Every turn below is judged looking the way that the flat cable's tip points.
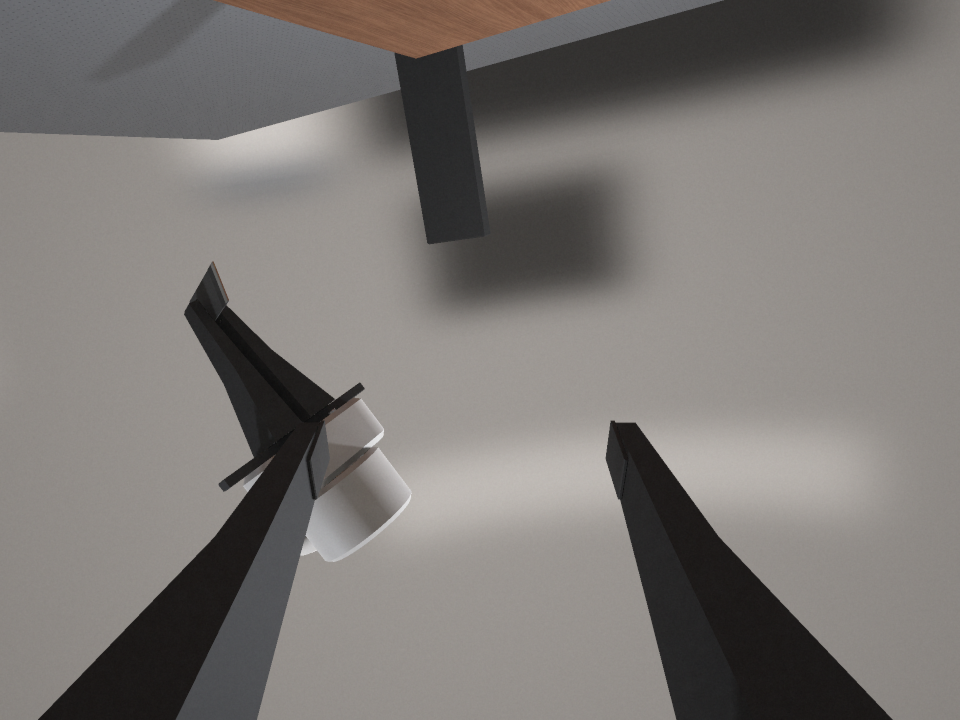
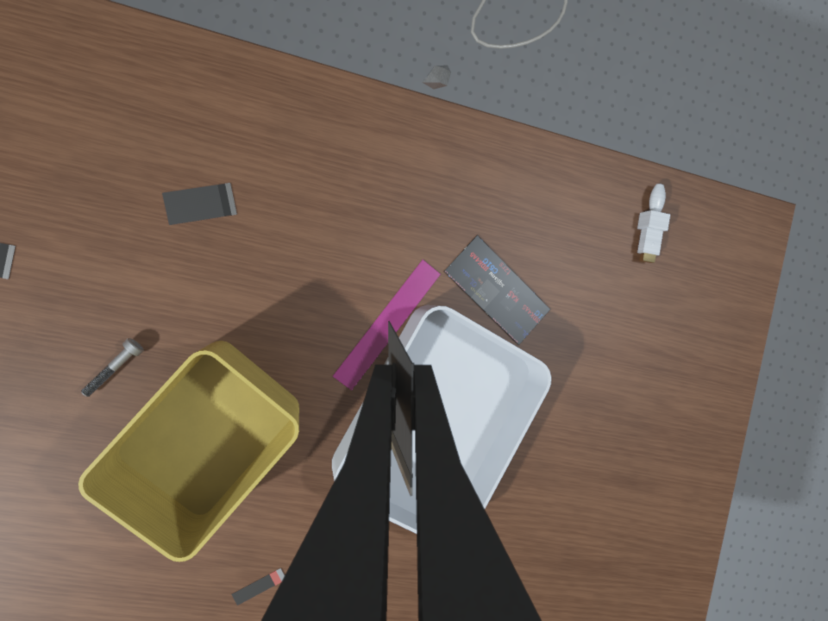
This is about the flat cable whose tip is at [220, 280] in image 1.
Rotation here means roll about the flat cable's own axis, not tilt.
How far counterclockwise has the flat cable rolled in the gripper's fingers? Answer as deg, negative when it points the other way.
+16.7
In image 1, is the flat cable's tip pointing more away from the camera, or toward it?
Toward
